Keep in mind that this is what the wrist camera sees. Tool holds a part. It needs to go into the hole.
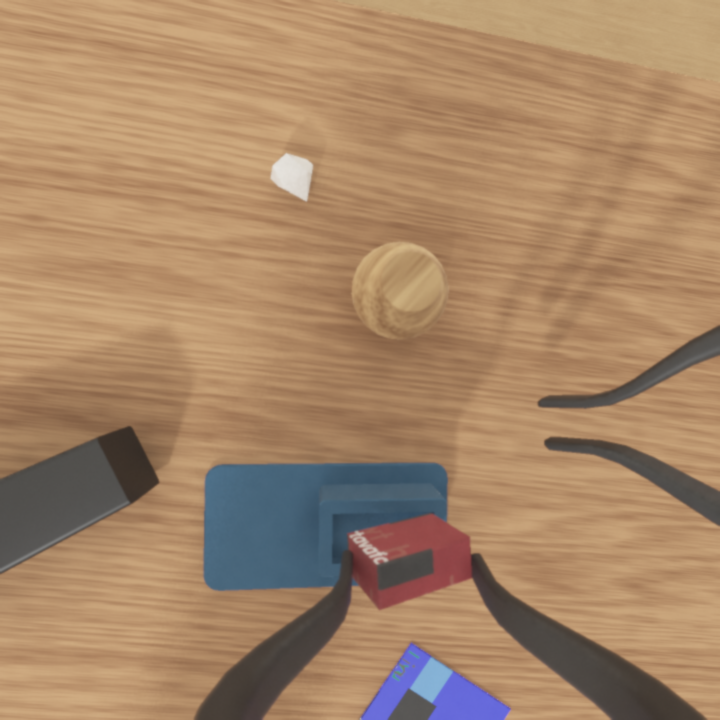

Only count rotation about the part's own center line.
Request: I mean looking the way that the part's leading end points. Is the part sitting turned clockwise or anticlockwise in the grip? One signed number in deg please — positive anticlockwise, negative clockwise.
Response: 4
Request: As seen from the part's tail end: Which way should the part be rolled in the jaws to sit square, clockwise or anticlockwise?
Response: clockwise
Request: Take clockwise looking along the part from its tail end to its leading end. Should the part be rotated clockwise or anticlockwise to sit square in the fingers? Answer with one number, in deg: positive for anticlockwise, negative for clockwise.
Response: -4
